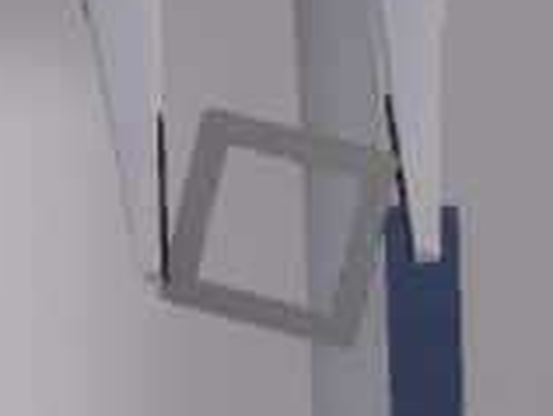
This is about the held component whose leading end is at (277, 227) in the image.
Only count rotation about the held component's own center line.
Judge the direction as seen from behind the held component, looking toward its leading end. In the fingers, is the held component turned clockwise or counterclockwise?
counterclockwise
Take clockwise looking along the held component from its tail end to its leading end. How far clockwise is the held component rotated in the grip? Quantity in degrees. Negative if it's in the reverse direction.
-19.2
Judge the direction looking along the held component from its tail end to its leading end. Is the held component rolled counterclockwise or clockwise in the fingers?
counterclockwise
